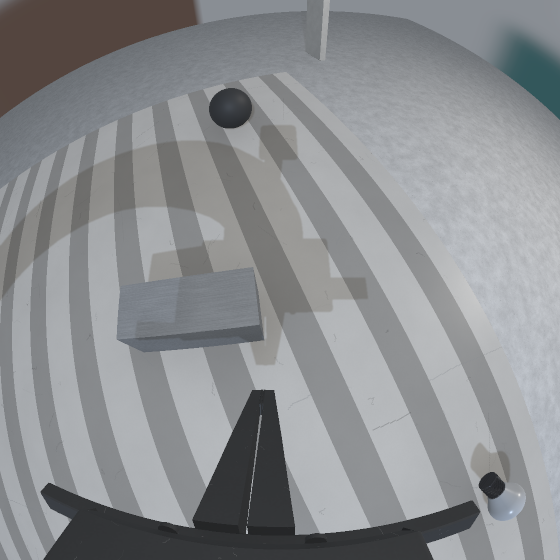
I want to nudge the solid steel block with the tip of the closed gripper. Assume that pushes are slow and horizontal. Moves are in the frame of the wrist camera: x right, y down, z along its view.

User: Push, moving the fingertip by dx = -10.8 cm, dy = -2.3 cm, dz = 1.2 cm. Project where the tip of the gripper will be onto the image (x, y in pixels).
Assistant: (93, 336)

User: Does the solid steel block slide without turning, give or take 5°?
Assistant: Yes
